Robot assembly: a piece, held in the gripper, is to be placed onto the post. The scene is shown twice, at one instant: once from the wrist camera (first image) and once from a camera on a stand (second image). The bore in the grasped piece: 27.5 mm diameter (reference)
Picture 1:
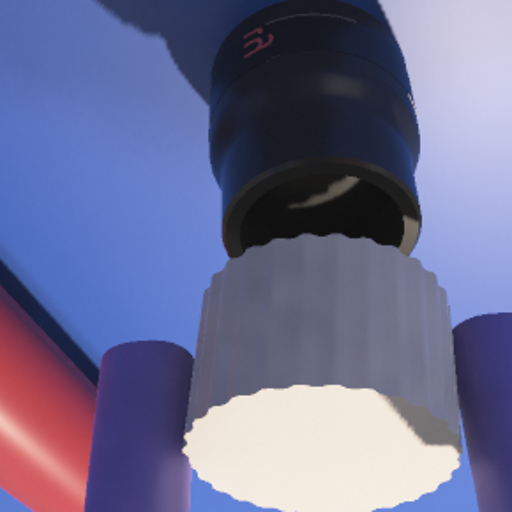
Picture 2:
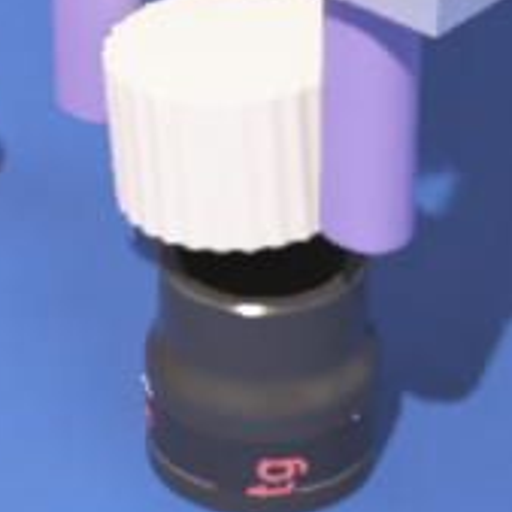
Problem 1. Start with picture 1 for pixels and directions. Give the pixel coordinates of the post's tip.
(322, 235)
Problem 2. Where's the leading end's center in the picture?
(325, 316)
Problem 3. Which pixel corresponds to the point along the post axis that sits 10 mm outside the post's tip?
(327, 294)
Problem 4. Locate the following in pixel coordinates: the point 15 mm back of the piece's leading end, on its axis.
(323, 421)
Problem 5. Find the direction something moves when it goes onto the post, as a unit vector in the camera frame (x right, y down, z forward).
[-0.07, -0.79, 0.60]
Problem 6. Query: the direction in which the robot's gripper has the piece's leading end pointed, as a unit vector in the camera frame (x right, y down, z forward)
[0.02, -0.80, 0.60]
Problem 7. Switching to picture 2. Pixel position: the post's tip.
(262, 249)
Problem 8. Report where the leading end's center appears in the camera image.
(243, 184)
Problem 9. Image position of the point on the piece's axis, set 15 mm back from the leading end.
(234, 77)
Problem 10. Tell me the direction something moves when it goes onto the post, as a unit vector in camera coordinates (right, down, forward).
[0.08, 0.84, 0.54]
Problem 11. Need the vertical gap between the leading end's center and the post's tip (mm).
11 mm
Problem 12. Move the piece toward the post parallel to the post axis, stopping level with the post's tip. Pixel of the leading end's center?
(243, 258)
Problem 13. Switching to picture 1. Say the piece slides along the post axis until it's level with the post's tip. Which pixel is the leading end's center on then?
(320, 251)
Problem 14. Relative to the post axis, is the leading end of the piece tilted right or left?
Right
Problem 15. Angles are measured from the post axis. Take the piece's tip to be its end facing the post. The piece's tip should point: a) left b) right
a
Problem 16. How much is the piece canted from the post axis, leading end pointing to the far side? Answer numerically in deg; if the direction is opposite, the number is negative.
0
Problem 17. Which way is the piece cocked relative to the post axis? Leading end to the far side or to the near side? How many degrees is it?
0°
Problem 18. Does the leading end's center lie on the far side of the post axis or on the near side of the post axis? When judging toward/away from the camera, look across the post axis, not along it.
Far side
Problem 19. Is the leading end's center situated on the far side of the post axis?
Yes
